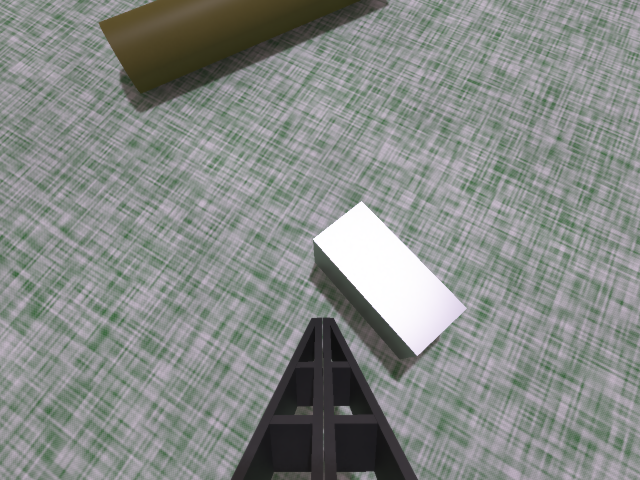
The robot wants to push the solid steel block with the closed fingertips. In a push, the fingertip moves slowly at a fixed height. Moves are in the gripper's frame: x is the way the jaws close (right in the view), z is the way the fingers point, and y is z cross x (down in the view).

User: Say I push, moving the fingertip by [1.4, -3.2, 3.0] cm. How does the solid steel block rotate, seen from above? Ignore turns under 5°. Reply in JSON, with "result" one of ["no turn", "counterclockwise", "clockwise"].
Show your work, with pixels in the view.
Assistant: The push goes from [322, 332] to [358, 219].
In the view, it goes mostly up.
The center of mass is at [381, 282]. Projected to the push's height, it's at [384, 276].
The push's line passes left of the center of mass.
Pushing up, left of the center of mass, turns it clockwise.
Answer: {"result": "clockwise"}

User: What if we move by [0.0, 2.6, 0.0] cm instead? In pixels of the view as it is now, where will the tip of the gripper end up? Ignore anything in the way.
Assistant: [323, 389]

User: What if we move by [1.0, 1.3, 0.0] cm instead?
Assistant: [349, 360]
